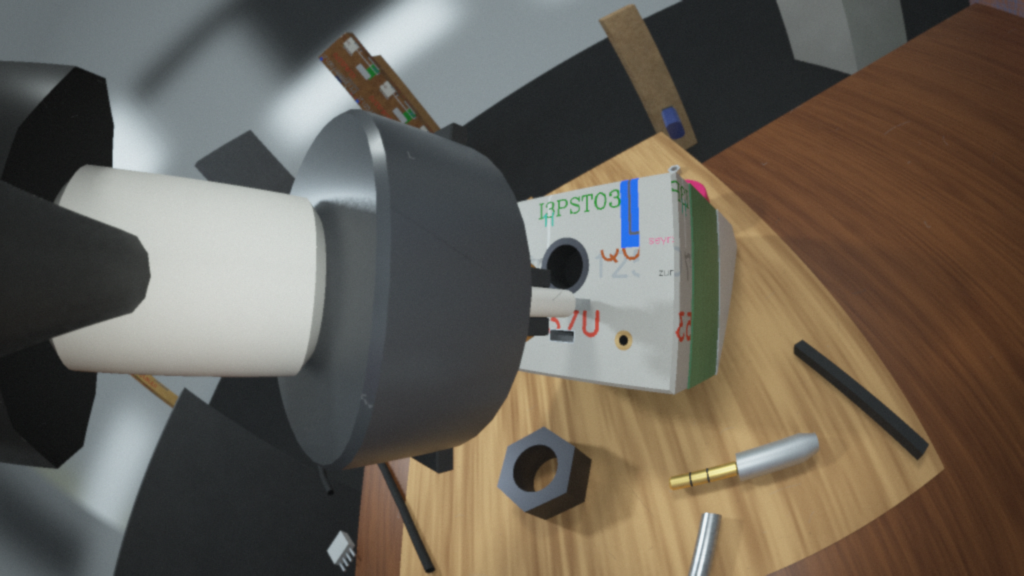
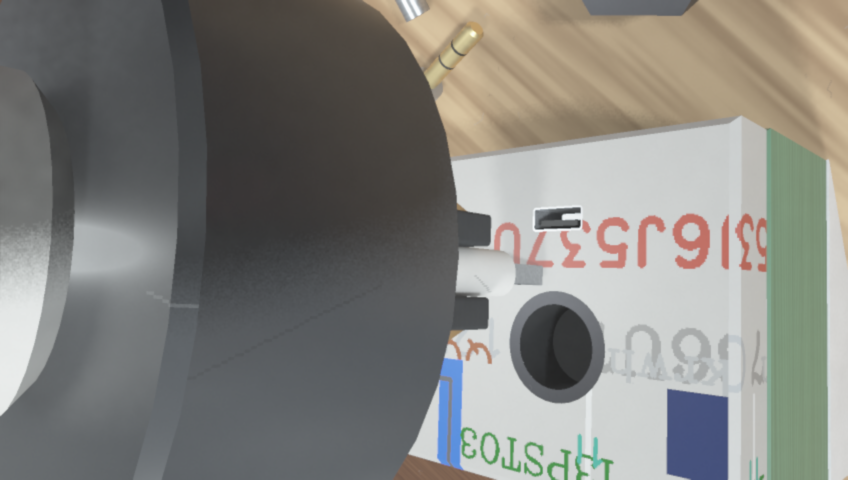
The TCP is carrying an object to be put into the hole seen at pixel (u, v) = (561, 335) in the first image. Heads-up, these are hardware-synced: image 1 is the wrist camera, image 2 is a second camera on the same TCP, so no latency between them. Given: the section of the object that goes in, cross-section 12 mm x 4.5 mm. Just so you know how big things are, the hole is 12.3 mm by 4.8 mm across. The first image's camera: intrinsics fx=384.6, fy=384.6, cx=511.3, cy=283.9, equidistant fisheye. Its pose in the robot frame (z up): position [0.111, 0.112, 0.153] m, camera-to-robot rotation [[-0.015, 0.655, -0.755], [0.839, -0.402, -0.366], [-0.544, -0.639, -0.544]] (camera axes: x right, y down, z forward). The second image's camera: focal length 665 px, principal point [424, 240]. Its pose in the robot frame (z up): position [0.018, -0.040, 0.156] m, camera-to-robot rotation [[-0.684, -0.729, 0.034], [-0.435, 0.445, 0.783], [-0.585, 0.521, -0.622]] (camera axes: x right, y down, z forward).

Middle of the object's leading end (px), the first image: [578, 304]
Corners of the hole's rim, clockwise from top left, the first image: [550, 329], [574, 330], [573, 342], [549, 340]
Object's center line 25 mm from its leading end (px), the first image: [537, 302]
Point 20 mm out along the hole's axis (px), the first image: [530, 337]
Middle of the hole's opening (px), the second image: [557, 218]
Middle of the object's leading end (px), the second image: [521, 275]
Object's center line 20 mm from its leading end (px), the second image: [466, 271]
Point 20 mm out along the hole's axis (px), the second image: [503, 210]
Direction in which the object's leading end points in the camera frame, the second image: [0.69, 0.07, 0.72]
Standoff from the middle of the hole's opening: 1.3 mm
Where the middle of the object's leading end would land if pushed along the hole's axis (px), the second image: [524, 275]
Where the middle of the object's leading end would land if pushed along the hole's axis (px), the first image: [579, 304]
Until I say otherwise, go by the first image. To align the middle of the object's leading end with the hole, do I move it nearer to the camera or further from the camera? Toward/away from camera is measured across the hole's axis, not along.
Further
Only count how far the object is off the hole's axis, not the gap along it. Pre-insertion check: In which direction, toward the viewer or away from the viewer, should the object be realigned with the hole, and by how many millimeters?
Away from the viewer, 8.9 mm
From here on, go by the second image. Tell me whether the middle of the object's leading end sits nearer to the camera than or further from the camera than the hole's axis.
Further
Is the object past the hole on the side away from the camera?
Yes
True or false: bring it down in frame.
False
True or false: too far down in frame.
True
